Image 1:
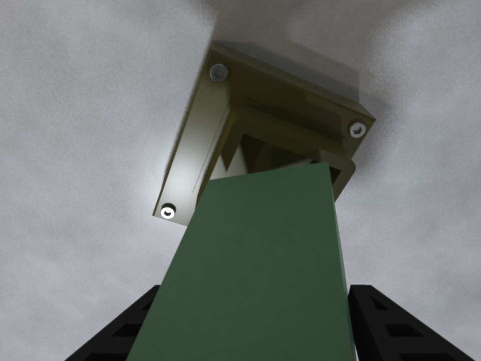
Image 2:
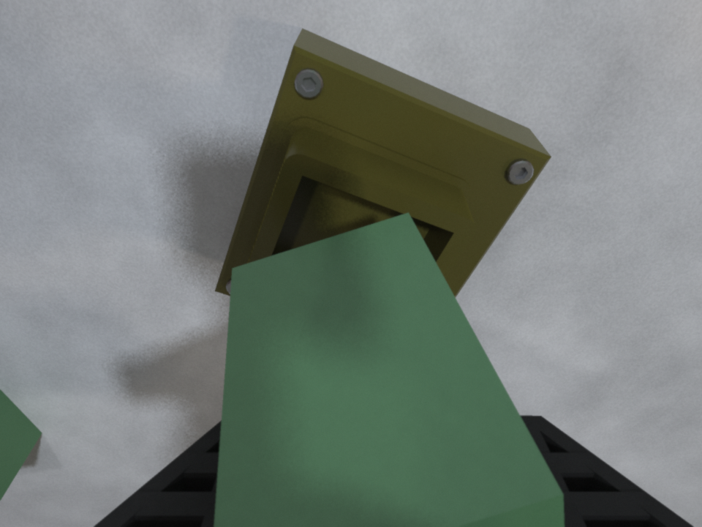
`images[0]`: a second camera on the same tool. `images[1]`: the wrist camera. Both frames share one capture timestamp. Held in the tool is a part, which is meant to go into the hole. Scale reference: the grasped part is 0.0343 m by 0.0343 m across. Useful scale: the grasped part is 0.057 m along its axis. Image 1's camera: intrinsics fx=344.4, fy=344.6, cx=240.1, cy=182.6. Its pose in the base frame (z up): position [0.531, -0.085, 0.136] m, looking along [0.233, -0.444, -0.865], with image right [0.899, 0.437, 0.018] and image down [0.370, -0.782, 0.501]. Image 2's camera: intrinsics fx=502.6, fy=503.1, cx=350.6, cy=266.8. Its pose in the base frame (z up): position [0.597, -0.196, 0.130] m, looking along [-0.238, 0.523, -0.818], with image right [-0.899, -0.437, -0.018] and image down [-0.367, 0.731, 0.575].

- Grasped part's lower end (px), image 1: (278, 219)
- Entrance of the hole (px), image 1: (271, 195)
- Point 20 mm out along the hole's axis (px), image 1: (277, 232)
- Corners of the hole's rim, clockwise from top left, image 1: (243, 133), (341, 170), (293, 246), (205, 219)
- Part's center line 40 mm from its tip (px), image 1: (265, 337)
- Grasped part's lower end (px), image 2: (344, 308)
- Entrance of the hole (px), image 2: (349, 267)
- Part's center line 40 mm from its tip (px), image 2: (386, 484)
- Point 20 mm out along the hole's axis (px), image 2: (347, 326)
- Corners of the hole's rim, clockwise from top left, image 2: (302, 175), (454, 232), (386, 341), (254, 299)
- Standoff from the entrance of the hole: 14 mm
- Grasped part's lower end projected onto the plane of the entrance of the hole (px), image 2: (346, 268)
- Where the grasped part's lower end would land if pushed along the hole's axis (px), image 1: (273, 195)
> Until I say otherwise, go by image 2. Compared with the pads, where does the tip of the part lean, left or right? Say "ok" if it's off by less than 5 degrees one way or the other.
Left
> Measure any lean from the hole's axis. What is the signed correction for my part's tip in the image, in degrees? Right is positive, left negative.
10°
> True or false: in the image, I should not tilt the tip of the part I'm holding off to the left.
True
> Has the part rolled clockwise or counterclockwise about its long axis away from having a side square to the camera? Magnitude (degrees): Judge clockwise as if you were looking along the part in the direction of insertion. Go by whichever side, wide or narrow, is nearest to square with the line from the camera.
Counterclockwise, 5 degrees
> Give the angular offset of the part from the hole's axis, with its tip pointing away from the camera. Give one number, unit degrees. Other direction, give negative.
2
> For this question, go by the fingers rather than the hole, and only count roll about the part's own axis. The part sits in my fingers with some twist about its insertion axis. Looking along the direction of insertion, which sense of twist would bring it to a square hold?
Clockwise
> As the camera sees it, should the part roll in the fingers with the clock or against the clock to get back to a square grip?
with the clock
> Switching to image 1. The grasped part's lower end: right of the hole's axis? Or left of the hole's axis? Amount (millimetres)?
Right, 1 mm
